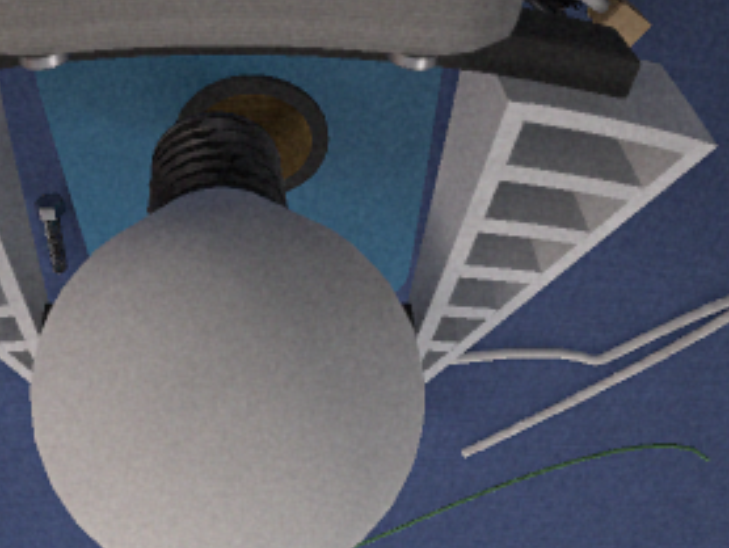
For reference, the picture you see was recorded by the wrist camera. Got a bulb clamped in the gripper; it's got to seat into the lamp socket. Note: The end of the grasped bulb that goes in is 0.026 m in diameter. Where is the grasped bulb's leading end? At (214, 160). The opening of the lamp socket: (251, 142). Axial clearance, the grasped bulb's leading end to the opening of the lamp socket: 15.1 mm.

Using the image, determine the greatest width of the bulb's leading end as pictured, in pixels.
118

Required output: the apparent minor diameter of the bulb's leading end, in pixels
91

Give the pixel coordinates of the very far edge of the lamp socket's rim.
(250, 187)

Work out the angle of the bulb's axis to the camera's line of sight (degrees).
36

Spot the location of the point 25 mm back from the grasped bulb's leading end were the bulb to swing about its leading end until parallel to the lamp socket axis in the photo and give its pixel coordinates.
(213, 243)

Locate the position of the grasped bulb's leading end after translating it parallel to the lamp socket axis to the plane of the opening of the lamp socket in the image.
(215, 120)

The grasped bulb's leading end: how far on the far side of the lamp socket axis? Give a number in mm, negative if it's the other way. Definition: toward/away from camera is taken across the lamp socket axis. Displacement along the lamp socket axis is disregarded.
-6.3

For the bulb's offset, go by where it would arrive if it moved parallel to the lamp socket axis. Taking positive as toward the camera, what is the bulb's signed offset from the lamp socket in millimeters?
+6.3 mm

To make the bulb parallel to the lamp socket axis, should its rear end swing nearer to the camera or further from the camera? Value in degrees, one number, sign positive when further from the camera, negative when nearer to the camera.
+1

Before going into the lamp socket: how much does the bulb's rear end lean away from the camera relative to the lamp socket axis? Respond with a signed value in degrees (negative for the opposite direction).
-1

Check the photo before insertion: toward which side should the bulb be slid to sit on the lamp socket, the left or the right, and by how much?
The right, 7.6 mm

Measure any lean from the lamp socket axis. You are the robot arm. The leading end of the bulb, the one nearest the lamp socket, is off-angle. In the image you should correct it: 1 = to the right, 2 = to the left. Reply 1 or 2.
1
